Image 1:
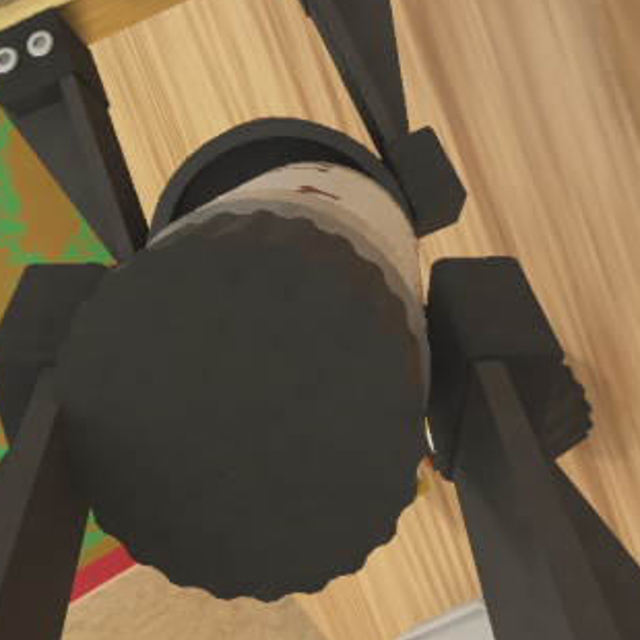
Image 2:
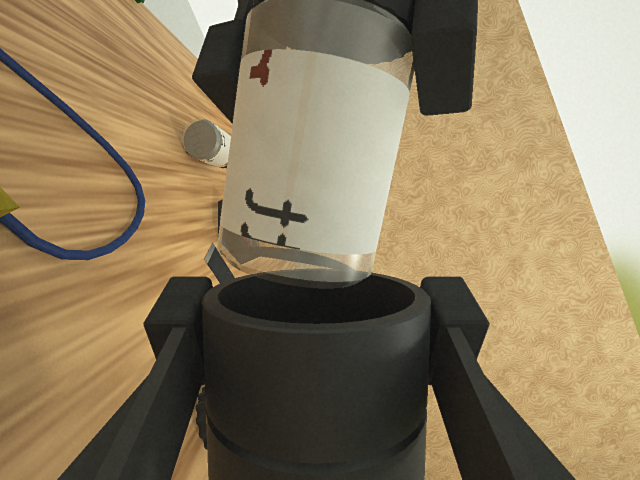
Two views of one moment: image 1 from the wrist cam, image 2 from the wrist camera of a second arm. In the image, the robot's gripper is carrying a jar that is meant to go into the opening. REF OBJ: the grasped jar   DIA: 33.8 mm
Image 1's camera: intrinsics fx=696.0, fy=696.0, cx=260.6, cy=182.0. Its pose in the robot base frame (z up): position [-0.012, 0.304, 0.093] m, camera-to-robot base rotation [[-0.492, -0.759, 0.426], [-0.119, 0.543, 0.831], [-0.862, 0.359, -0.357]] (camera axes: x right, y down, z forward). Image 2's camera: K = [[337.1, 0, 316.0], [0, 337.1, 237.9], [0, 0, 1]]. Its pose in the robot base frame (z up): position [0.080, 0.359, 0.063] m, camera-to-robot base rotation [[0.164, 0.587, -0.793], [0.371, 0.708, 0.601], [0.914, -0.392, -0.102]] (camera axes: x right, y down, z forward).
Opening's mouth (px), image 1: (282,255)
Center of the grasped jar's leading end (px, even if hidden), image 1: (315,261)
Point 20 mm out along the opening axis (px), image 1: (285,283)
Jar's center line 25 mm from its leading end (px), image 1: (292,304)
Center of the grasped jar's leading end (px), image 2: (294,264)
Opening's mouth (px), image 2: (316,289)
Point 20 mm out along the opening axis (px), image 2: (316,197)
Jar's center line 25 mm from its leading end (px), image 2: (313,150)
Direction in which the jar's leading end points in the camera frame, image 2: [-0.18, 0.97, 0.17]
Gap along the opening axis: 5.2 mm
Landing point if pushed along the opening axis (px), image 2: (294,287)
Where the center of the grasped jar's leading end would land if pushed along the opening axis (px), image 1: (313,255)

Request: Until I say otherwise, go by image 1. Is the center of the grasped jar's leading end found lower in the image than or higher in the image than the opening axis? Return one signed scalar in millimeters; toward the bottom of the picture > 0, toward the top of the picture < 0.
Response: -0.1

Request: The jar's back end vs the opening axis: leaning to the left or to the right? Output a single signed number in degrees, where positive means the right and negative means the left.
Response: -11

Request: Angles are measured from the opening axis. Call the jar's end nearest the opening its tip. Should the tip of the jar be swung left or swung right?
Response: It should be swung left.

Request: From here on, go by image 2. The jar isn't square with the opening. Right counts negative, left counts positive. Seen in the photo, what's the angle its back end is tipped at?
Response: -10°

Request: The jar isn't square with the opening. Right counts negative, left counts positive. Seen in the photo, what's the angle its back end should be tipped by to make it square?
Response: 10°
